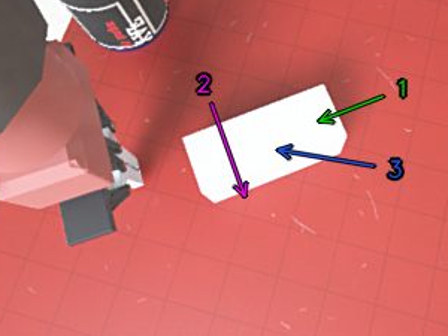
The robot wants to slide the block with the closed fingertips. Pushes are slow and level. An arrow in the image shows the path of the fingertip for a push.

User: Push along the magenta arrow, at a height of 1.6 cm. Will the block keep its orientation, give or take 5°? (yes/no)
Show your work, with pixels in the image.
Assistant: The push goes from [211, 103] to [244, 196].
In the image, it goes mostly down.
The center of mass is at [266, 146].
The push's line passes left of the center of mass.
Pushing down, left of the center of mass, turns it counterclockwise.
Answer: no
